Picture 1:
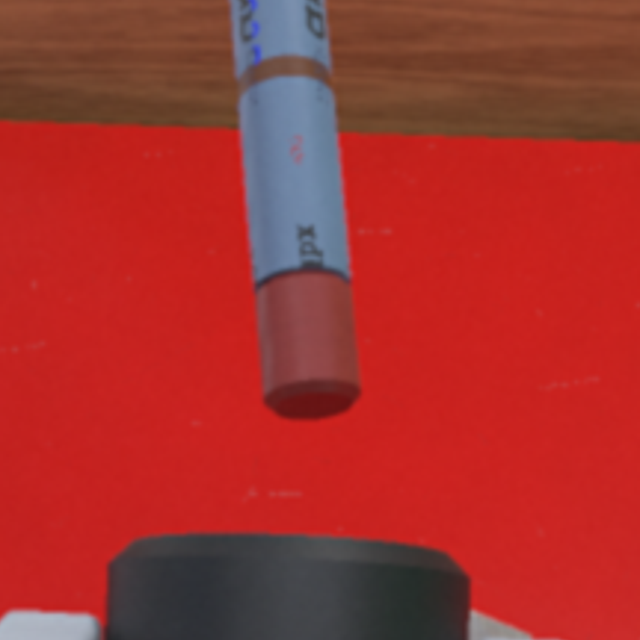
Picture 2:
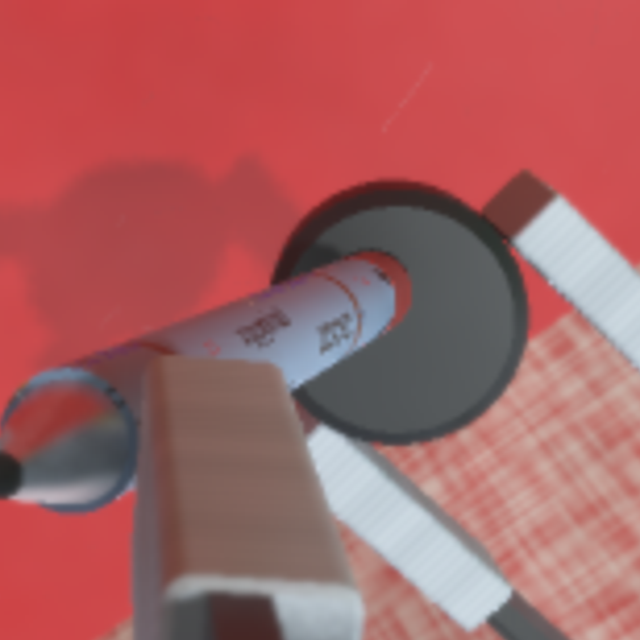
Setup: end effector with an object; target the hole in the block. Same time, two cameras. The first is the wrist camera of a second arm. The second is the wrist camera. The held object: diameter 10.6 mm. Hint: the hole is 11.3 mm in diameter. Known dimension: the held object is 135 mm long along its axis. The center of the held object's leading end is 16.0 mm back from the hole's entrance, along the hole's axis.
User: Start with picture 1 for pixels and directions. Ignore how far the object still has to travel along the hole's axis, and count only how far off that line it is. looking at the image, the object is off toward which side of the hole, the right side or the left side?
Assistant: the right side
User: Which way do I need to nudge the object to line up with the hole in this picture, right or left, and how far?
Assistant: Left, 1.2 mm
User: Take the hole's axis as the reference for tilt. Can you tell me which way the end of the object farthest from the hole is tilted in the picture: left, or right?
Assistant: Left
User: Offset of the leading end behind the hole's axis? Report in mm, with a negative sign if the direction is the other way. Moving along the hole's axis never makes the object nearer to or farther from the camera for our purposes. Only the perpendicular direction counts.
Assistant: +1.1
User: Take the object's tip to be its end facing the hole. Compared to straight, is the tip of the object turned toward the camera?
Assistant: Yes
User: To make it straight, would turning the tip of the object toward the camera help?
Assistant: No
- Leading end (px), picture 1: [313, 406]
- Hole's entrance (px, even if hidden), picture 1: [295, 555]
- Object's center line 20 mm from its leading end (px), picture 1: [297, 232]
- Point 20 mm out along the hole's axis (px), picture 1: [303, 366]
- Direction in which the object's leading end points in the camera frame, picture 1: [0.08, 0.98, -0.19]
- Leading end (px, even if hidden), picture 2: [372, 291]
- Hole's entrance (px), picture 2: [369, 289]
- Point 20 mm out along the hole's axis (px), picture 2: [372, 307]
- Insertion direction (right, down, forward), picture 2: [0.14, -0.14, 0.98]
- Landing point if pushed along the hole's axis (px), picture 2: [370, 277]
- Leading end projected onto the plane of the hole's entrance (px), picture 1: [306, 556]
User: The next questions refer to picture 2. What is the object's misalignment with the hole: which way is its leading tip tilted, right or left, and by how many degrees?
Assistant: Right, 11 degrees
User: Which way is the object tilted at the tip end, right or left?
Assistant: Right
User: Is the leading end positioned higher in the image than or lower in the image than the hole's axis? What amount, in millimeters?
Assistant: 1.6 mm higher
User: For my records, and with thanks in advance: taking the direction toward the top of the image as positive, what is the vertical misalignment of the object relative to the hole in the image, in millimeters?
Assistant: +1.6 mm
